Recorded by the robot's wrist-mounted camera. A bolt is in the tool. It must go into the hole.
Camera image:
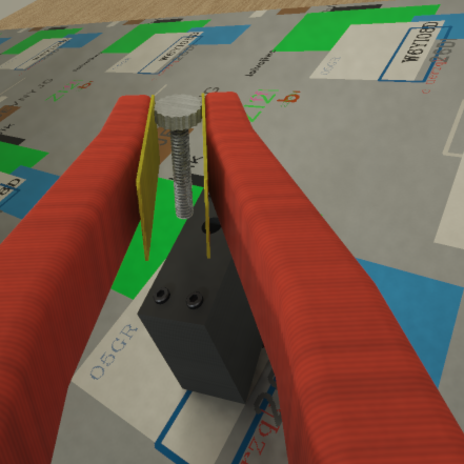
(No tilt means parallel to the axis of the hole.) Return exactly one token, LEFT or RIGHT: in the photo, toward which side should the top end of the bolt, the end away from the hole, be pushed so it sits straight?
LEFT
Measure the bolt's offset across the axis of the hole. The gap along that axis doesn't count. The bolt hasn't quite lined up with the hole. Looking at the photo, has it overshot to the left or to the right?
It has overshot to the left.
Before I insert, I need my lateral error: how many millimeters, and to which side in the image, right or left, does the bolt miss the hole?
6 mm, left
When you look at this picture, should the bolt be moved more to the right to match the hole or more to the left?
right
